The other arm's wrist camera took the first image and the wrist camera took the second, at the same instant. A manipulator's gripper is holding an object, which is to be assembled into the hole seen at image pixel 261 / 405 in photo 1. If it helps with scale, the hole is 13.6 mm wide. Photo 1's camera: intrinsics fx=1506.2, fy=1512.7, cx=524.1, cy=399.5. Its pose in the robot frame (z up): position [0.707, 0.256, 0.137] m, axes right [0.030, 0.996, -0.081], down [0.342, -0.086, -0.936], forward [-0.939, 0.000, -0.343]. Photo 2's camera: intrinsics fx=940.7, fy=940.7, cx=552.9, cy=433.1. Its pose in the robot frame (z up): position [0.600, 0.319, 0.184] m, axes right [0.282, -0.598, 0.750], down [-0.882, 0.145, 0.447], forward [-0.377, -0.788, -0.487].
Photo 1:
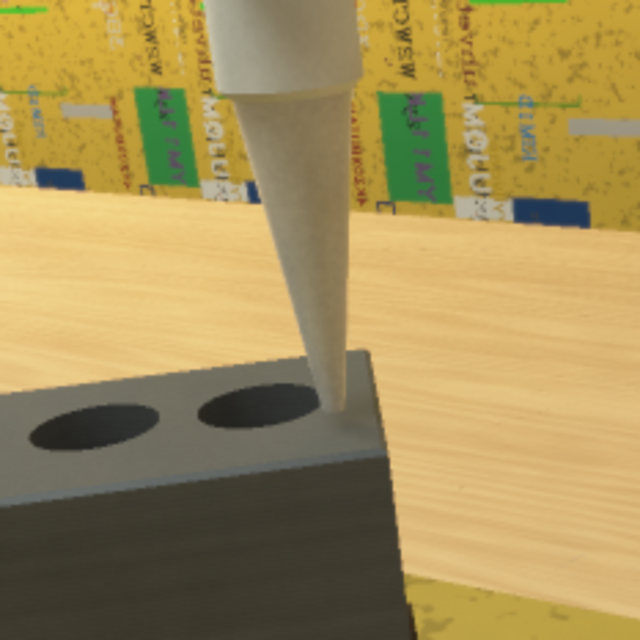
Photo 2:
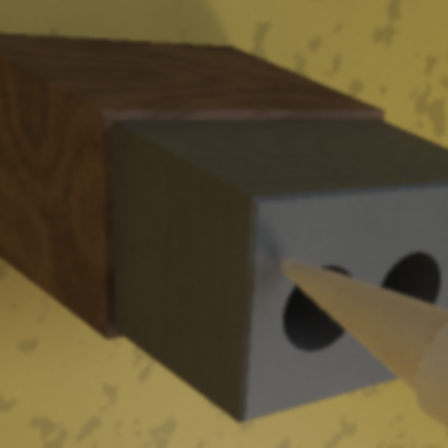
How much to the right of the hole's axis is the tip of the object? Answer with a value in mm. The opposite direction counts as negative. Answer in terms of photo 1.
7.4
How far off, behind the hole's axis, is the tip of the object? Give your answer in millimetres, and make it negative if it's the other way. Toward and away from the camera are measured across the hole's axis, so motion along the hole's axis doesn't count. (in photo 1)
-8.7
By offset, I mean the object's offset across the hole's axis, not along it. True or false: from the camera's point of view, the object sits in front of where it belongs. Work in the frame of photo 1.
True
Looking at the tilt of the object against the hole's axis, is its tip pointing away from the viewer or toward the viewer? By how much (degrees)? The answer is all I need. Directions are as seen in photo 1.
0 degrees
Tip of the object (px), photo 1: (333, 408)
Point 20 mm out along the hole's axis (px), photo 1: (233, 223)
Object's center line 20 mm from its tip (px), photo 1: (308, 217)
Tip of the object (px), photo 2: (288, 265)
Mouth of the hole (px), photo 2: (321, 309)
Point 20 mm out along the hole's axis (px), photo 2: (414, 365)
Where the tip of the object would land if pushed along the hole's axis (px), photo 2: (281, 261)
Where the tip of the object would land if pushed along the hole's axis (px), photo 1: (335, 423)
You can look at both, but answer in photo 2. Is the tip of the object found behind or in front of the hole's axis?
In front
